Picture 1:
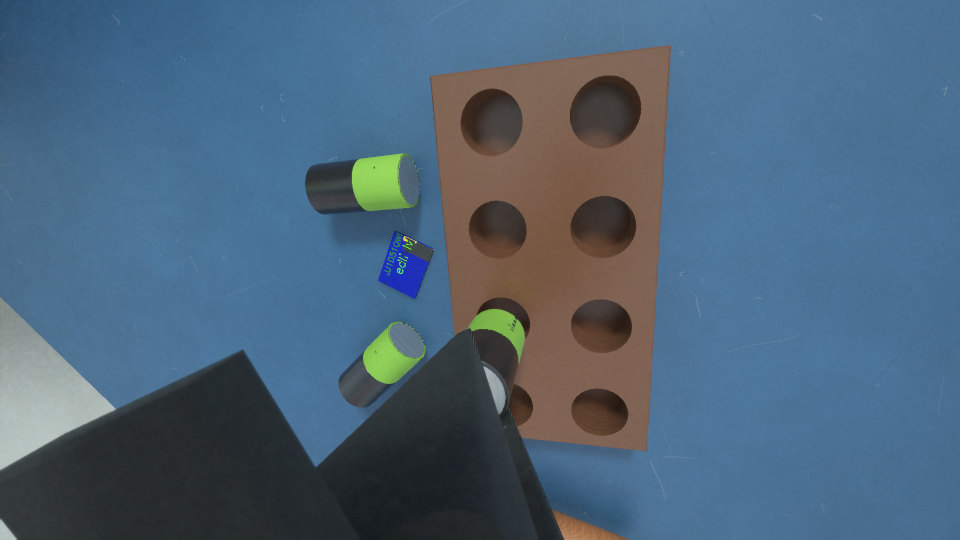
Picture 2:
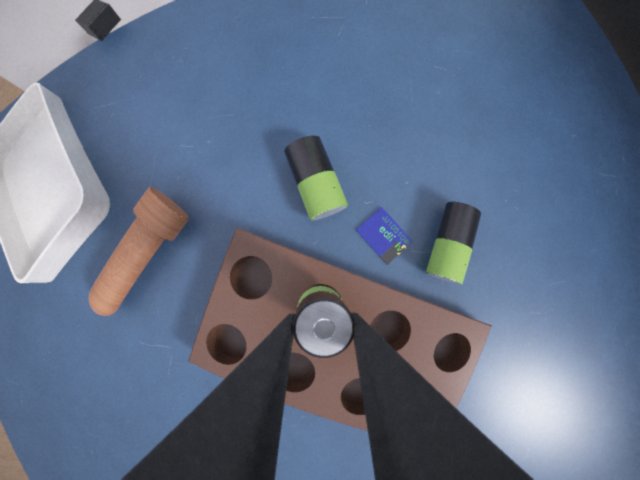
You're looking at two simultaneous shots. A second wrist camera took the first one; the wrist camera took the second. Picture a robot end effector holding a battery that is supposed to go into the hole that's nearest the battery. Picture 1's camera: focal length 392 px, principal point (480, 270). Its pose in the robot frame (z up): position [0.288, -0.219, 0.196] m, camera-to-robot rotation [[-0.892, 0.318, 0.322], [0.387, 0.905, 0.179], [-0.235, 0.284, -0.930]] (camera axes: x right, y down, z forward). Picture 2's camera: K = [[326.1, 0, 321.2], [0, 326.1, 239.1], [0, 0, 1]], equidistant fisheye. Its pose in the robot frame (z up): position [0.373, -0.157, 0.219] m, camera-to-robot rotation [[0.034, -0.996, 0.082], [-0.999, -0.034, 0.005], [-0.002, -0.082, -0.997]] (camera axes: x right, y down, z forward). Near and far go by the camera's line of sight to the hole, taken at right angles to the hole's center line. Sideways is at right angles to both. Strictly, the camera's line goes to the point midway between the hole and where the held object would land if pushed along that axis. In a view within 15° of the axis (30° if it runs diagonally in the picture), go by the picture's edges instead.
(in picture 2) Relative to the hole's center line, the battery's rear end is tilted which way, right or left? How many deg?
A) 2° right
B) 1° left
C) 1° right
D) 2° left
A

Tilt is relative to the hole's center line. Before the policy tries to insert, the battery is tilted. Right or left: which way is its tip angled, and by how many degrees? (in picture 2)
Left, 2 degrees

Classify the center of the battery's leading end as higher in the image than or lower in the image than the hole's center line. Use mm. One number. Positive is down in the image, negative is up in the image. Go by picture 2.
-0.2

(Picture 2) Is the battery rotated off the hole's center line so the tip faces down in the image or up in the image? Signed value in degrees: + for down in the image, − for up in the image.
-2
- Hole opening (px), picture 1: (502, 323)
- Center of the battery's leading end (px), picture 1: (496, 335)
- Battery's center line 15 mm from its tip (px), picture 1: (490, 349)
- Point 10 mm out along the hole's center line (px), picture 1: (498, 332)
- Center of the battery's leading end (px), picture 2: (320, 308)
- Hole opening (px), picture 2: (320, 306)
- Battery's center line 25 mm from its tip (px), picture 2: (322, 317)
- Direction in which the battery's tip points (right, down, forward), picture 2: [-0.03, 0.04, 1.00]
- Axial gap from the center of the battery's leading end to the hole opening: 13.8 mm
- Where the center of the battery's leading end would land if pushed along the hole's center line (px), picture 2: (320, 305)
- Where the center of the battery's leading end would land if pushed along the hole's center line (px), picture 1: (502, 323)

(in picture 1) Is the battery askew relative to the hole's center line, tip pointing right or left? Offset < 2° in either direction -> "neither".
neither
